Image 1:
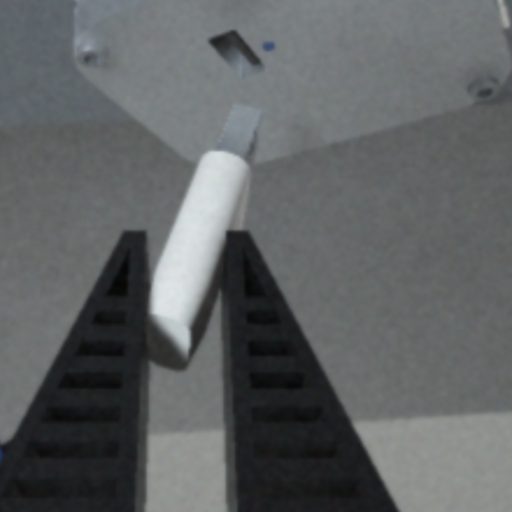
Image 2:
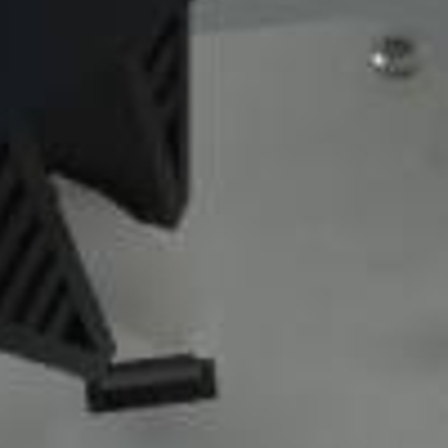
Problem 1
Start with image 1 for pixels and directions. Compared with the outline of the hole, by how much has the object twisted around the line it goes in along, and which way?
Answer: Clockwise, 30.7°.
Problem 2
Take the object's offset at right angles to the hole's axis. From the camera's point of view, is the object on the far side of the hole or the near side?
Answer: The far side
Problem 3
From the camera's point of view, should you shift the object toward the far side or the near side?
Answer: The near side
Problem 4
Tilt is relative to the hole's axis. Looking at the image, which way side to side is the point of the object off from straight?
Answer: Right
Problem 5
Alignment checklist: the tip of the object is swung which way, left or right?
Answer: right
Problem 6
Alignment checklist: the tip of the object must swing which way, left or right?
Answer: left
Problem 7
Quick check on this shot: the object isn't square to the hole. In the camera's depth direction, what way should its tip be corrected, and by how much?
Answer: Toward the camera, 13.9°
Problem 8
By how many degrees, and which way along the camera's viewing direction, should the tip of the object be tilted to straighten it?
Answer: 13.9° toward the camera
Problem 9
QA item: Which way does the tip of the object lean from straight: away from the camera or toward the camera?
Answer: The tip leans 13.9° away from the camera.
